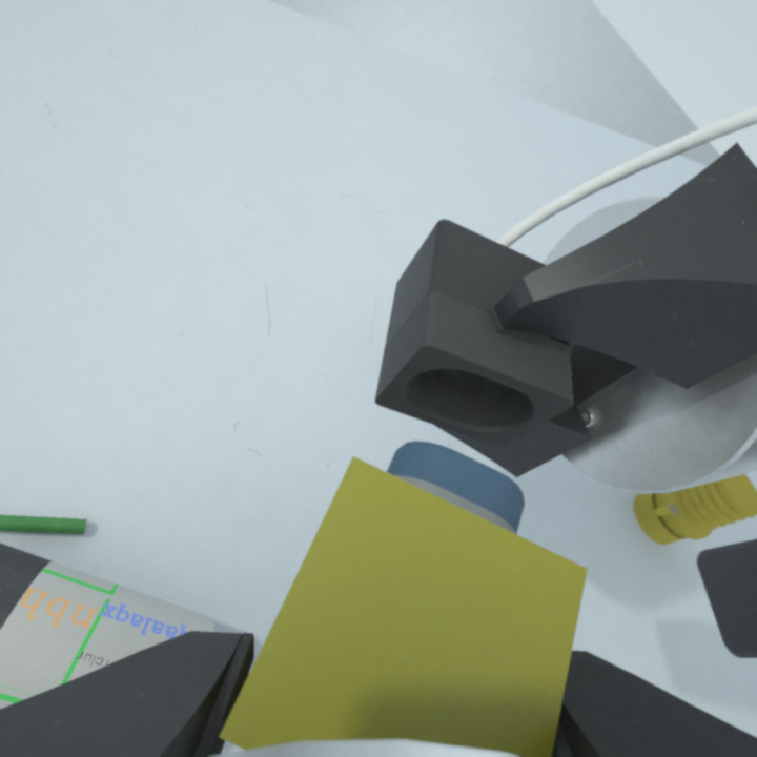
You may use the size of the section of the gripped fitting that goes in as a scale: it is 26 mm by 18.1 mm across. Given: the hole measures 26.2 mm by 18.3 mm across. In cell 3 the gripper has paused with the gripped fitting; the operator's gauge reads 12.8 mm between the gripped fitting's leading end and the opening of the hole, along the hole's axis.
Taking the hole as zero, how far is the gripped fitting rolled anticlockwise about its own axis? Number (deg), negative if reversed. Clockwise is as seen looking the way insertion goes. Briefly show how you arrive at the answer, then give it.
Across its leading end, its midline runs from (402, 446) to (517, 501)
Matched to the hole, that would run from (405, 443) to (512, 504)
So it's rolled about 10° anticlockwise
Answer: 10
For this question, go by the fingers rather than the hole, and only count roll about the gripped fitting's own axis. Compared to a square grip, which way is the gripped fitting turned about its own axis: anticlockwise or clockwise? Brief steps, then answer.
Across its leading end, its midline runs from (402, 446) to (517, 501)
Square in the fingers, that would run from (400, 451) to (522, 498)
So it's rolled about 12° clockwise
Answer: Clockwise
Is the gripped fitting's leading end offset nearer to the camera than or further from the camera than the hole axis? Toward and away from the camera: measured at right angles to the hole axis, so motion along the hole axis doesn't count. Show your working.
Leading end at (459, 474), hole at (469, 403)
Gap along the axis ≈ 12.8 mm
Pushed straight in, it lands at (463, 416)
Its miss has a component of 13.5 px further from the camera
Scale that way ≈ 2.59 px/mm
Offset = 13.5 / 2.59 = 5.2 mm
Answer: Further
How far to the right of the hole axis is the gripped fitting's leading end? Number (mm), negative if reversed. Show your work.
Leading end at (459, 474), hole at (469, 403)
Gap along the axis ≈ 12.8 mm
Pushed straight in, it lands at (463, 416)
Its miss has a component of 4.3 px to the left
Scale that way ≈ 5.07 px/mm
Offset = 4.3 / 5.07 = 0.8 mm
Answer: -0.8
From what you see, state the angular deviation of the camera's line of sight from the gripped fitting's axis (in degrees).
67 degrees
